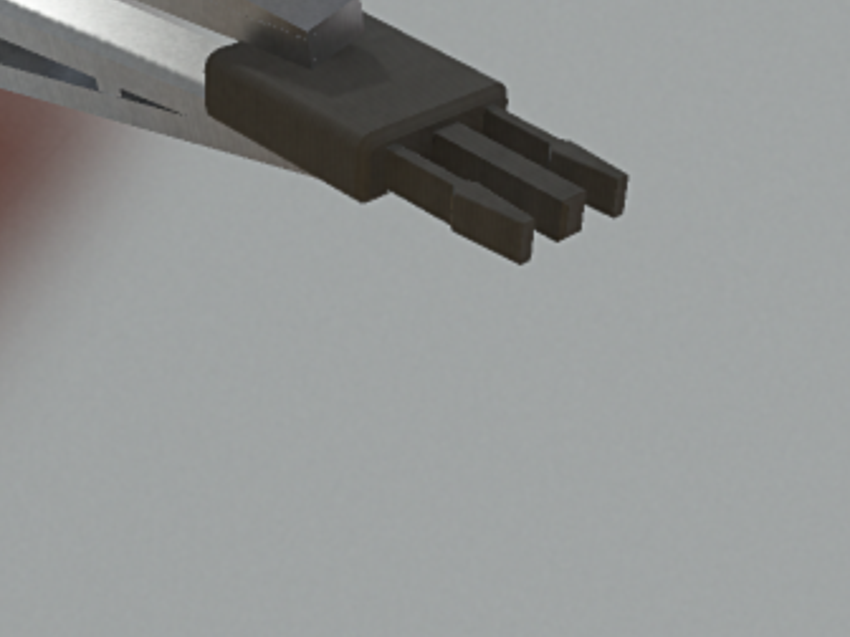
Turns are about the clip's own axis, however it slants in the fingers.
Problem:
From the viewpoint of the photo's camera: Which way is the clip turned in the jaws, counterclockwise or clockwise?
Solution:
clockwise
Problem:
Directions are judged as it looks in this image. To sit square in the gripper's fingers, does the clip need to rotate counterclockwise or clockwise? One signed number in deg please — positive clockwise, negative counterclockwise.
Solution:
-10.1
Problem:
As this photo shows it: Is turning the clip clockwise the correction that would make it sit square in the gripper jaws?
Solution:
no
